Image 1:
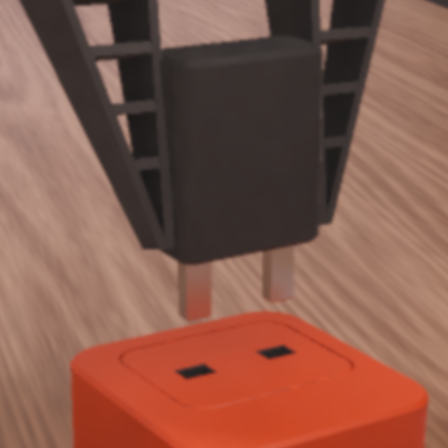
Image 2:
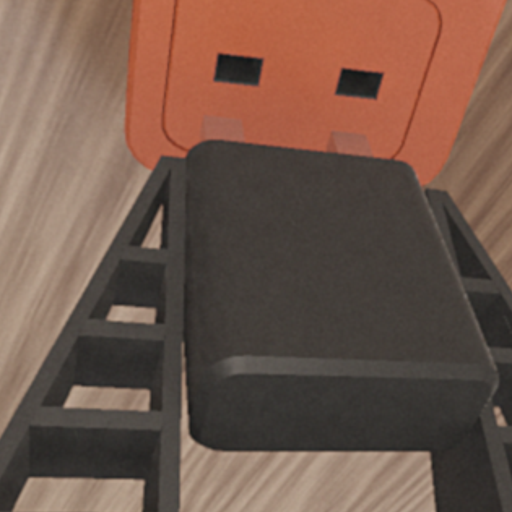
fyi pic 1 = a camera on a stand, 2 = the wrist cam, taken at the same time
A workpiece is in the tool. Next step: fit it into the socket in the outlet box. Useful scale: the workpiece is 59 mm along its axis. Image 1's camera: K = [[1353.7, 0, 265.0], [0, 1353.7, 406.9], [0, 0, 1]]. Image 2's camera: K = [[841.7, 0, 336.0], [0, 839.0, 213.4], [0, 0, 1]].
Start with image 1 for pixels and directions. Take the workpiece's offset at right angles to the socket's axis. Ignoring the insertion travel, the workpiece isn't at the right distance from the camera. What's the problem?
It's too far from the camera.

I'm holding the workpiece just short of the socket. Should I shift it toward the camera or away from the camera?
I should shift it toward the camera.

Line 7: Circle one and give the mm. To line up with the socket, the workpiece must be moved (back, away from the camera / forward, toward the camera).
Forward, toward the camera, 5.9 mm

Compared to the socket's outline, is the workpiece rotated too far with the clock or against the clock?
with
